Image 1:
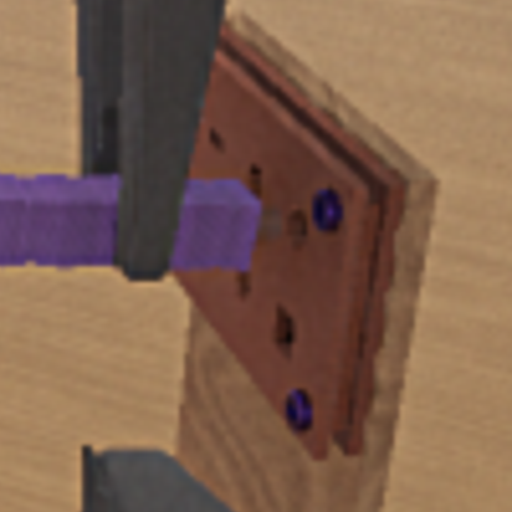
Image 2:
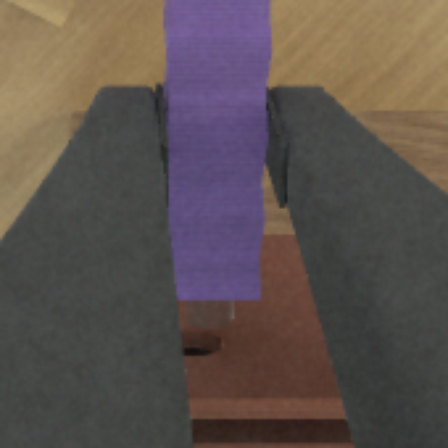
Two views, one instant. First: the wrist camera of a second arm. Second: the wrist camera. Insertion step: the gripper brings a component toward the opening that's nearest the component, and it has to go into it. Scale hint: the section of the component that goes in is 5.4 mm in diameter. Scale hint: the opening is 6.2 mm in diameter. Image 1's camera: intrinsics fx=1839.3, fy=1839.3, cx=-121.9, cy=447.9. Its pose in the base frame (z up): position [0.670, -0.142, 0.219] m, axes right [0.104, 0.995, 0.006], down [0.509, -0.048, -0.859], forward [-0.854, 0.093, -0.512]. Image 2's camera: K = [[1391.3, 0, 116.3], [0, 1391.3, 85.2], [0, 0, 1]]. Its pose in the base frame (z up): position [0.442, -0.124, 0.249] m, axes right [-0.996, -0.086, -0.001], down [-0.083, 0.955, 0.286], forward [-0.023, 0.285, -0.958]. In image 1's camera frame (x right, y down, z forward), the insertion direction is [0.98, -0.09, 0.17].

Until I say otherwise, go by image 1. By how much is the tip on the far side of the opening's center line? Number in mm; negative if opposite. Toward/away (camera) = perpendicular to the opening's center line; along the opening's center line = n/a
1.4
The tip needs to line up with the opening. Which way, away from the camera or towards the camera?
Towards
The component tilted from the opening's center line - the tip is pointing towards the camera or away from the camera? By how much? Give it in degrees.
Away, 3 deg
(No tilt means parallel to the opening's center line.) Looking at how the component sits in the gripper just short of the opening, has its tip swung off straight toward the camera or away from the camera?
Its tip has swung 3° away from the camera.
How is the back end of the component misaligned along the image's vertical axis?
Tilted up
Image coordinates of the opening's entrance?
(298, 227)
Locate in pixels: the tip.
(275, 224)
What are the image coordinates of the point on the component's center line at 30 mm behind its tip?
(82, 221)
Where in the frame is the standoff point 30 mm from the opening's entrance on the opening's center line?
(102, 242)
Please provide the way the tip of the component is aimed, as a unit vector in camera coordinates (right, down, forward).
[0.98, -0.01, 0.22]
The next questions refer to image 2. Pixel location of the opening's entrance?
(194, 342)
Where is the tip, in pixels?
(208, 317)
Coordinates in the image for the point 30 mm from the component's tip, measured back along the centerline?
(214, 64)
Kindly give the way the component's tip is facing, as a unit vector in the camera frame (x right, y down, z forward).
[0.00, 0.93, 0.38]
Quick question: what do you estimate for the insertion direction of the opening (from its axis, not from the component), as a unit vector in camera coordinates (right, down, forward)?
[0.00, 0.96, 0.29]
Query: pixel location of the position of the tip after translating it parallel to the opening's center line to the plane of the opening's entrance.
(207, 341)
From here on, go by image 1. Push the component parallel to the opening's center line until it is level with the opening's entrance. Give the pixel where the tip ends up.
(294, 223)
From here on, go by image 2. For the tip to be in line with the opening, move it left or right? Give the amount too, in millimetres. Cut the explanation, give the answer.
Left, 1.5 mm
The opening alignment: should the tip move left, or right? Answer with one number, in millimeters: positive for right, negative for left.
-1.5
